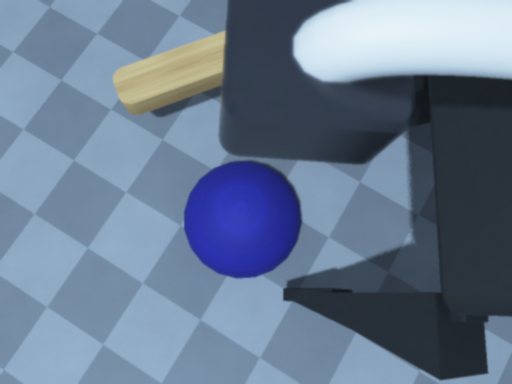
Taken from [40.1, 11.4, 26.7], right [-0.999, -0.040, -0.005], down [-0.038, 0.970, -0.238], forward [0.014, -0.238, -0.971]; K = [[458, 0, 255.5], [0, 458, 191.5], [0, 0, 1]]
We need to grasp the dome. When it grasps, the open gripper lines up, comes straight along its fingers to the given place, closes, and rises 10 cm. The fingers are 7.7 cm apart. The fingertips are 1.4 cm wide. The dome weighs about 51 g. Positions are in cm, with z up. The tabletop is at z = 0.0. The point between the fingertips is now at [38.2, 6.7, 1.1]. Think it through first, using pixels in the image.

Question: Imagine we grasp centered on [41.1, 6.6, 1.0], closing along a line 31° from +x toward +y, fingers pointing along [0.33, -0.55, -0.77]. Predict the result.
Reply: Open fingertips: [182, 249] and [302, 186]
Their height above the table: 1.0 cm
Way in: clear.
The fingers overlap it by 2.7 cm from their tips.
Width at the pads: 6.5 cm
Once gripped, the pads press on it about 15° from head-on.
Weight: about 51 g
Center of mass: [241, 215]
The pads can hold that.
Answer: It's held firmly, and lifts cleanly.
